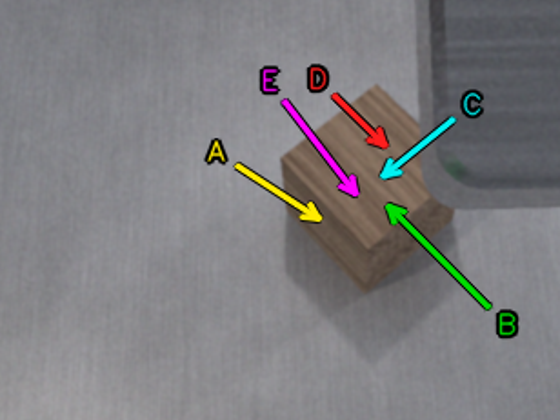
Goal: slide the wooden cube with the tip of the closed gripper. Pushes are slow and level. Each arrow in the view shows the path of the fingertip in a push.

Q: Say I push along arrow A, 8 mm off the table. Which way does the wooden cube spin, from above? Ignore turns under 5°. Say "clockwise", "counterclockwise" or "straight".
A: counterclockwise
